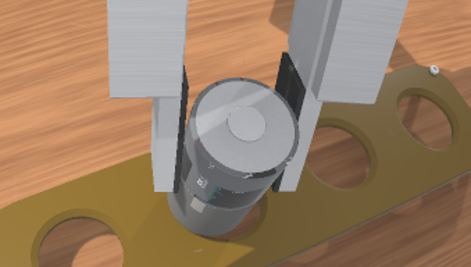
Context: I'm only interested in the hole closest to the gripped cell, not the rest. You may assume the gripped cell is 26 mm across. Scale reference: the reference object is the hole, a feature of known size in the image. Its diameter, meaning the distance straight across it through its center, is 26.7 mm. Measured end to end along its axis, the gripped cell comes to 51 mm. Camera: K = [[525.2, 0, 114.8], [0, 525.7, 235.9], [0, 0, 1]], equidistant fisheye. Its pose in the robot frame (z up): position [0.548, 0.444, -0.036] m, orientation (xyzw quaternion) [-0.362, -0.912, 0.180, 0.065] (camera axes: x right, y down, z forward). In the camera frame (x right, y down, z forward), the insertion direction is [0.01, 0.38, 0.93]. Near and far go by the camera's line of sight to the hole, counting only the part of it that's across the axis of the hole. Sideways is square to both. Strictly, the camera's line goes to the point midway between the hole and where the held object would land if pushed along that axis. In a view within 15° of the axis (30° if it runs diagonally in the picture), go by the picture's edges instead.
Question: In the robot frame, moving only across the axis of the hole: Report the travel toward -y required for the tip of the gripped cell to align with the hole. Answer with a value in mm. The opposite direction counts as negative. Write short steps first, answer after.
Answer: Move to the right ≈ 4.5 mm, along [-0.42, 0.91, 0.00]
Move away from the viewer ≈ 2.8 mm, along [-0.91, -0.42, 0.00]
y: 4.5 × 0.91 + 2.8 × -0.42 = 2.9 mm
So: -2.9
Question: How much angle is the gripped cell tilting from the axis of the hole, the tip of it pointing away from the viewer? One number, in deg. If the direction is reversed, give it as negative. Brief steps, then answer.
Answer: Tip at (208, 196)
50 mm back along its center line: (246, 124)
If it were straight, that would be at (238, 100)
The difference has a component of 18.9 px toward the viewer
At about 3.4 px/mm, that's 18.9 / 3.4 = 5.6 mm
Its tail end leans asin(5.6 / 50) = 6° that way, so its tip points away from the viewer
So: 6
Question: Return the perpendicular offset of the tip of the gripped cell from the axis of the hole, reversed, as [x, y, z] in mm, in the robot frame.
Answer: [-4.4, 2.9, 0.0]
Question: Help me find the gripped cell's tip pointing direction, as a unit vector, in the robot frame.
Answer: [-0.07, -0.11, -0.99]
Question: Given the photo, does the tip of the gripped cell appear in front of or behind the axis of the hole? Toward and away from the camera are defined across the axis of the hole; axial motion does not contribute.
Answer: in front
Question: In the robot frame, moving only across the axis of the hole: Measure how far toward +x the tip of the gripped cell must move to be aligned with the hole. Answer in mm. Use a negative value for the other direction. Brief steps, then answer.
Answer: Move to the right ≈ 4.5 mm, along [-0.42, 0.91, 0.00]
Move away from the viewer ≈ 2.8 mm, along [-0.91, -0.42, 0.00]
x: 4.5 × -0.42 + 2.8 × -0.91 = -4.4 mm
So: -4.4
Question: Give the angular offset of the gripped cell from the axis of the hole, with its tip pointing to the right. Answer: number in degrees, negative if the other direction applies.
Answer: -4
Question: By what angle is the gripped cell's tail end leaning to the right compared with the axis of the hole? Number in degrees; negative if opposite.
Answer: 4
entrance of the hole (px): (221, 198)
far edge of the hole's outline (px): (233, 165)
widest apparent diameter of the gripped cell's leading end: 82 px
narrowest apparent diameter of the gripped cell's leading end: 76 px
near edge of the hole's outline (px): (209, 234)
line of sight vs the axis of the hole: 28°
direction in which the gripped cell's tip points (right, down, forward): [-0.01, 0.25, 0.97]
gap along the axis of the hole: 3.5 mm
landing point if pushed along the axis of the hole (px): (206, 201)
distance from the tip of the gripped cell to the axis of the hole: 5.3 mm
